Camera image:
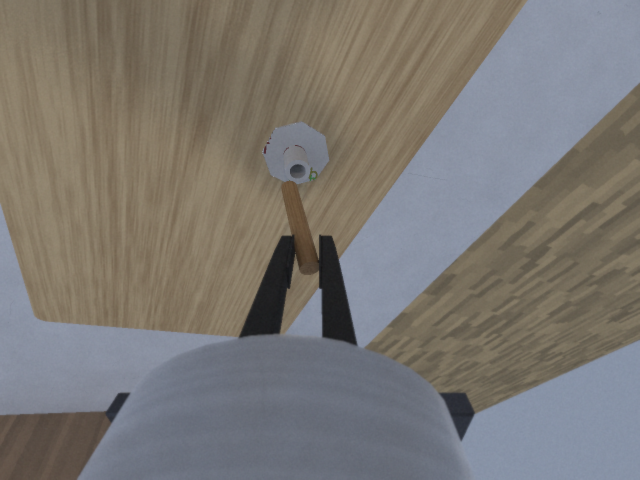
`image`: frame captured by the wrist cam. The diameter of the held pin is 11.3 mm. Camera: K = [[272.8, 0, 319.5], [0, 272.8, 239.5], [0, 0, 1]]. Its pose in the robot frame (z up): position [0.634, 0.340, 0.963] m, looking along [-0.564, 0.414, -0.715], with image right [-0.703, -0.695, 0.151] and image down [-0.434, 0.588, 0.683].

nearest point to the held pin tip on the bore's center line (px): (300, 188)
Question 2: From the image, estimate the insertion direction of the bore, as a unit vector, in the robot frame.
[0.00, 0.00, -1.00]
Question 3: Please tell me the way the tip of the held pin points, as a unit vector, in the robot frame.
[0.10, 0.01, -1.00]
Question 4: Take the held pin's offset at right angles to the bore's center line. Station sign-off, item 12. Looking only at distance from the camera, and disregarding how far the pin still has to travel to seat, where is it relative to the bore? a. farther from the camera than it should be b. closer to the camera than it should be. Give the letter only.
b
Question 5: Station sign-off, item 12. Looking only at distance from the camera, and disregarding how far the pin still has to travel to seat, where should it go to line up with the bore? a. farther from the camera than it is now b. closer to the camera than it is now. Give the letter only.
a
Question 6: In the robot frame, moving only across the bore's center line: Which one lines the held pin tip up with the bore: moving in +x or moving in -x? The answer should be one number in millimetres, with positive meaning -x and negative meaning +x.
7
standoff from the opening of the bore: 24 mm
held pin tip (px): (289, 187)
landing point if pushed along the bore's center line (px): (287, 170)
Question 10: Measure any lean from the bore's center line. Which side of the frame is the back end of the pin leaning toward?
Right
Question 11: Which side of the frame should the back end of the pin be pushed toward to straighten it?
Left
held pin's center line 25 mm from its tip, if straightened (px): (292, 209)
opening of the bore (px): (297, 171)
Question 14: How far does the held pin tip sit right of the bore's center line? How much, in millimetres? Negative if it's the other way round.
-8
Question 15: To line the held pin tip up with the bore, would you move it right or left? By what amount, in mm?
right, 8 mm
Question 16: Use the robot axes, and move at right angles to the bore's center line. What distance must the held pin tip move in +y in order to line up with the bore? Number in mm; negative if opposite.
-5
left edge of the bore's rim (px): (289, 172)
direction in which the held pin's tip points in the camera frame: [-0.23, -0.72, 0.66]
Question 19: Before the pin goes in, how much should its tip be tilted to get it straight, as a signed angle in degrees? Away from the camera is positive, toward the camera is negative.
+4°
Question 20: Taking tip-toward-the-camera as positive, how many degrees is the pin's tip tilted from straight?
4 degrees
